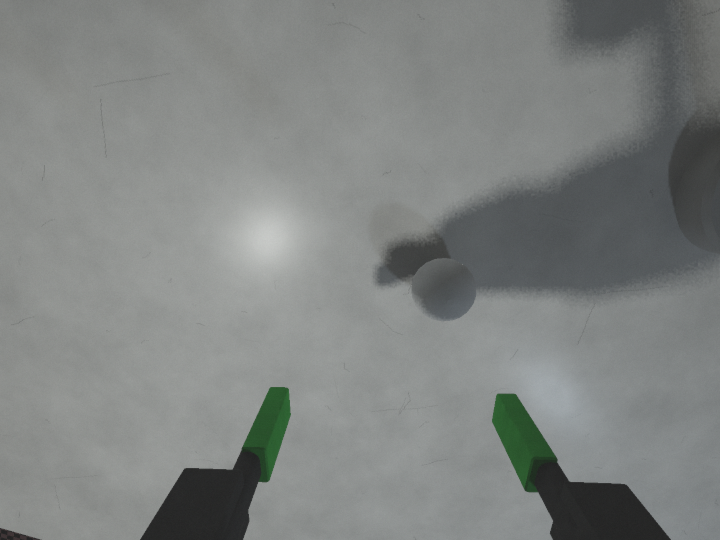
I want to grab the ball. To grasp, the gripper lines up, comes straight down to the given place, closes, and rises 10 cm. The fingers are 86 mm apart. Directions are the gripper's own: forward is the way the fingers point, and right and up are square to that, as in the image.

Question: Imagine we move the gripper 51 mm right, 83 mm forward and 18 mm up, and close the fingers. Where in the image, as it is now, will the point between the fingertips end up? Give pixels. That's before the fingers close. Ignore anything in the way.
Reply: (462, 293)

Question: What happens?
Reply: It's held firmly, and lifts cleanly.
